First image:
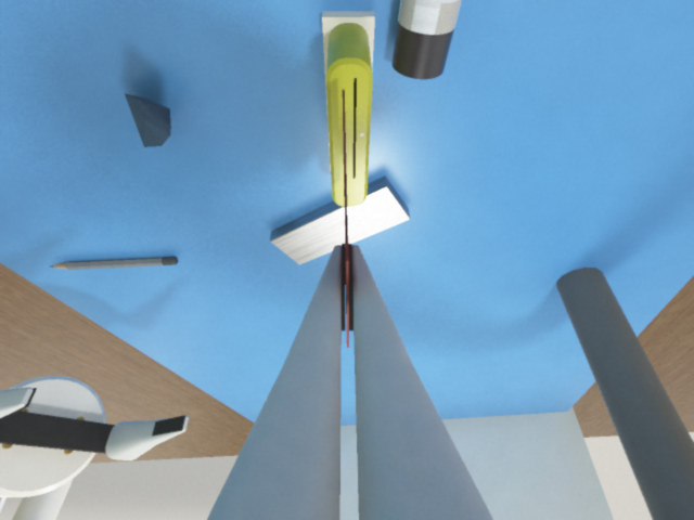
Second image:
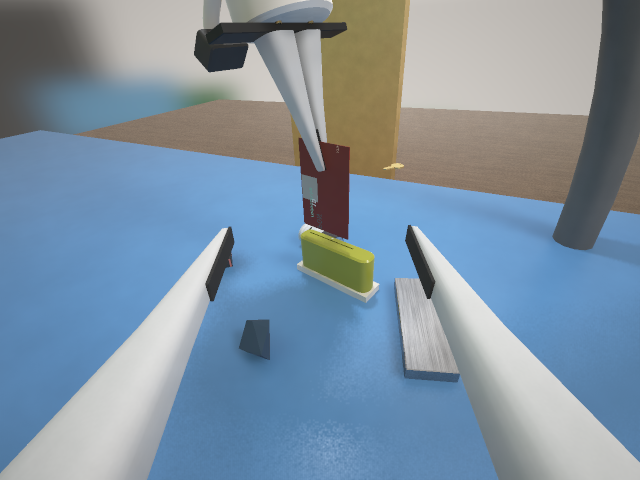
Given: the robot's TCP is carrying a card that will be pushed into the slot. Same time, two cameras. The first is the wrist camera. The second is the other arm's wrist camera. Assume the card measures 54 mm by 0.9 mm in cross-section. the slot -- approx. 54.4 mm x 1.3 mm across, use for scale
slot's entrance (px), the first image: [354, 134]
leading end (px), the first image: [344, 146]
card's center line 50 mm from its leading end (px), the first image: [345, 227]
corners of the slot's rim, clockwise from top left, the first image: [353, 80], [356, 80], [355, 177], [352, 177]
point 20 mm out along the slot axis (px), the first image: [355, 160]
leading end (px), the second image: [325, 231]
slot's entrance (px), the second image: [330, 240]
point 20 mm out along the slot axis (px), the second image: [330, 222]
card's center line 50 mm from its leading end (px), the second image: [323, 182]
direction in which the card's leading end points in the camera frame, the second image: [0.04, 0.84, 0.54]
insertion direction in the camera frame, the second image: [0.04, 0.84, 0.54]
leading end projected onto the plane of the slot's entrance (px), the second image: [325, 241]
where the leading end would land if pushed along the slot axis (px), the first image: [344, 130]

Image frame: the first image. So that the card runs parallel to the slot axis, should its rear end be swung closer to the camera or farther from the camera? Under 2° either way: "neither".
neither

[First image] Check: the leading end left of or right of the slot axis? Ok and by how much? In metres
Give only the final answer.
left, 0.005 m

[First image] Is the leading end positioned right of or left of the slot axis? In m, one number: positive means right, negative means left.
-0.005

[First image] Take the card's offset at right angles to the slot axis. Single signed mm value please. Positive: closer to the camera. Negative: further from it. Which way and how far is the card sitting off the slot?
2

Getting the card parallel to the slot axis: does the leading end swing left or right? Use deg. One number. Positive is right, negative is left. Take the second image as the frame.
1

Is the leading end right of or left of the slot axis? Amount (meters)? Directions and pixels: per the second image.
left, 0.005 m

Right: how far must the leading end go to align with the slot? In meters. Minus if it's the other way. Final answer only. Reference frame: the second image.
0.005
